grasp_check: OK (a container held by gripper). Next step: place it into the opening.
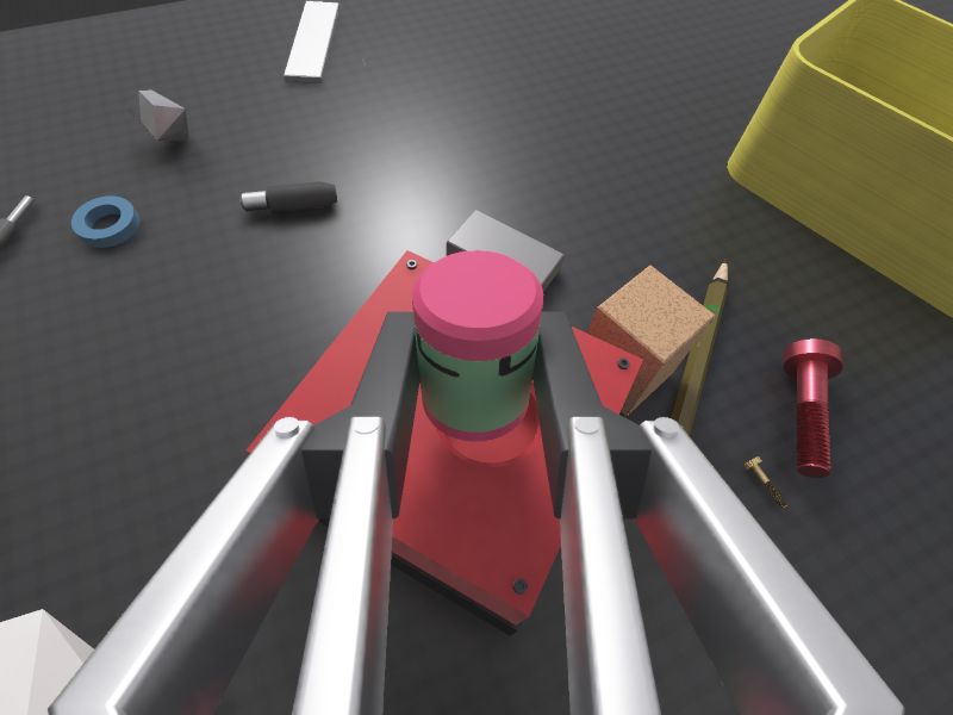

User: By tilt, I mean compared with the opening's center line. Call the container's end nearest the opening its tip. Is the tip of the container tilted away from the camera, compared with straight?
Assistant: No
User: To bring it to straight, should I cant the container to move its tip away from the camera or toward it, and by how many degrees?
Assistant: Tip away from the camera, 11°
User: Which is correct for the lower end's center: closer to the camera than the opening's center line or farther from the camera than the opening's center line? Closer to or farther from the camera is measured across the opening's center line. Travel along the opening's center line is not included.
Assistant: Closer
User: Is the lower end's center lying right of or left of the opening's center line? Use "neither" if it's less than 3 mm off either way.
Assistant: Left
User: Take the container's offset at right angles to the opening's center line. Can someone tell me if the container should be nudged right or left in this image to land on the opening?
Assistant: It should be nudged right.
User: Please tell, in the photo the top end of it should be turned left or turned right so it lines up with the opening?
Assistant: right
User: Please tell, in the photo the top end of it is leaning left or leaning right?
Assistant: left
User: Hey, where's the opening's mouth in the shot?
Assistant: (490, 412)
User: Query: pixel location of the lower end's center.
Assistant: (475, 400)
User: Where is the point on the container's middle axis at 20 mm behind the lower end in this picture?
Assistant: (476, 355)
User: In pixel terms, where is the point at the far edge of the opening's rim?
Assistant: (496, 369)
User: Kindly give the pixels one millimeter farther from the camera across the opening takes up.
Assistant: 2.8
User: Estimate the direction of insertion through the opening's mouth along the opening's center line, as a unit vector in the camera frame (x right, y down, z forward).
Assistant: [-0.05, 0.50, 0.86]
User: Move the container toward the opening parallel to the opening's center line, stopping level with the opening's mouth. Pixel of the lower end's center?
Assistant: (473, 419)
